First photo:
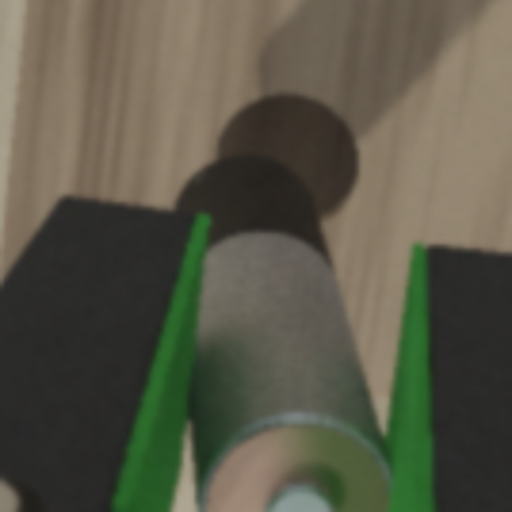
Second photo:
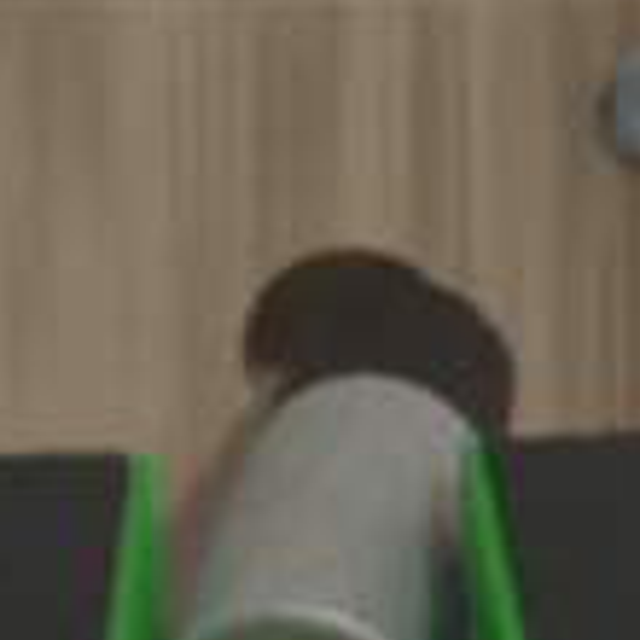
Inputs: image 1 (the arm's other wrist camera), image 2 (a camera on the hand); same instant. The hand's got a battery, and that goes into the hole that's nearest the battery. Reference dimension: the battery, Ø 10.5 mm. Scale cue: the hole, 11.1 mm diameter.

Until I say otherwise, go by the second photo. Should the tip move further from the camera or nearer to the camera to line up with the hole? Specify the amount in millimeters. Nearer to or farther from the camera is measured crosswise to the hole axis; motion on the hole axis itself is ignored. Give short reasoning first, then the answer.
The second photo: tip at (405, 382), hole at (350, 352)
The first photo: tip at (244, 222), hole at (286, 163)
Let g be the gap along the axis, d the offset away from the second photo's camera, and s the offset to the right in the second photo
s ≈ 2.4 mm
In the second photo it looks 1.7 mm out along the axis: 0.27 g + 0.96 d - 0.03 s = 1.7
In the first photo it looks 4.7 mm out along the axis: 0.31 g - 0.94 d + 0.13 s = 4.7
Solving: g = 10.7 mm, d = -1.2 mm
=> further, 1.2 mm

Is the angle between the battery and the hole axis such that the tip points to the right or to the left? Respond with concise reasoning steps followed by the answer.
Tip at (405, 382)
30 mm back along its center line: (332, 606)
If it were straight, that would be at (439, 600)
The difference has a component of 107.7 px to the left
At about 26.48 px/mm, that's 107.7 / 26.48 = 4.1 mm
Its tail end leans asin(4.1 / 30) = 8° that way, so its tip points to the right
=> right
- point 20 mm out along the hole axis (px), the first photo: (270, 253)
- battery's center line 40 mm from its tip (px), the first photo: (291, 472)
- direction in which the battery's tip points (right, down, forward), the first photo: [-0.13, -0.18, 0.98]
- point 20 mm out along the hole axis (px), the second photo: (362, 473)
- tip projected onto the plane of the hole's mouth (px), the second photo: (395, 324)
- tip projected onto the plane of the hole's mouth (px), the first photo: (254, 176)

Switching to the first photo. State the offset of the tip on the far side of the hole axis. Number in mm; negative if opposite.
1.6

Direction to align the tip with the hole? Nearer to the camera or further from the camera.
nearer

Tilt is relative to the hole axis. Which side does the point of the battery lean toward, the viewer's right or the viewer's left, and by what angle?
The viewer's left, 8°

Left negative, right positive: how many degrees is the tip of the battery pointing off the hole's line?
-8°
